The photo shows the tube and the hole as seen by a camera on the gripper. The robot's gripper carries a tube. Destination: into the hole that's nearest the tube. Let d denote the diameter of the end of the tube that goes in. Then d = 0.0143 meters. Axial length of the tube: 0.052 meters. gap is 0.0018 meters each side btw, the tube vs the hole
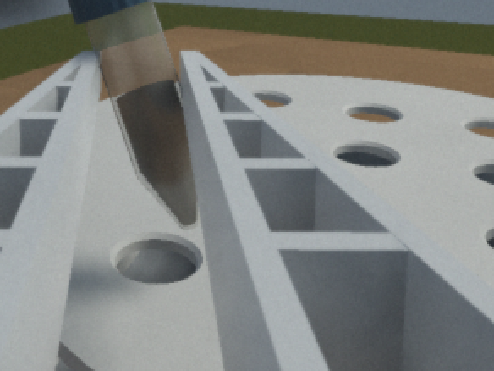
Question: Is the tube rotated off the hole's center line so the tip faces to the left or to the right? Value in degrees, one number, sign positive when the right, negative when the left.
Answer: 19
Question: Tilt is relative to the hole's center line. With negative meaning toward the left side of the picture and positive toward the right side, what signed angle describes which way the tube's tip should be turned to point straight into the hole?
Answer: -19°
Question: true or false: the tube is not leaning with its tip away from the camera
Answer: true
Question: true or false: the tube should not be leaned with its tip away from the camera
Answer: false
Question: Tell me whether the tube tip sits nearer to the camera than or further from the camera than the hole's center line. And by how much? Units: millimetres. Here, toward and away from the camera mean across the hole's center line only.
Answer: 9 mm nearer
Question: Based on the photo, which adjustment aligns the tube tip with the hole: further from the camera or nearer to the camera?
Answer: further
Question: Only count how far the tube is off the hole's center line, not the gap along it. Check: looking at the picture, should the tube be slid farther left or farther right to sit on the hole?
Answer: Farther left
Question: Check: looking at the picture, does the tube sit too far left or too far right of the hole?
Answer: Too far right
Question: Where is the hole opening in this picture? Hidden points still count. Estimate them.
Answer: (156, 256)
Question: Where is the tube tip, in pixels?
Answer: (190, 226)
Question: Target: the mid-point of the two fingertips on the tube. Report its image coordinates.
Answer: (140, 70)
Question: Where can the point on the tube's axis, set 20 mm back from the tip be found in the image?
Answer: (158, 130)
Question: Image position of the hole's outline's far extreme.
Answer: (157, 234)
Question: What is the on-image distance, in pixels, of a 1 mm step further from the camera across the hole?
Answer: 2.6
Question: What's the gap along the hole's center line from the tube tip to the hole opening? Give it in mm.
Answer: 12 mm
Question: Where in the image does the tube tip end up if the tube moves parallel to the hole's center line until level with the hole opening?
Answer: (189, 281)
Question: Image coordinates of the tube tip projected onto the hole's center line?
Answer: (156, 204)
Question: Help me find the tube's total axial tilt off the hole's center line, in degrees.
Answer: 21
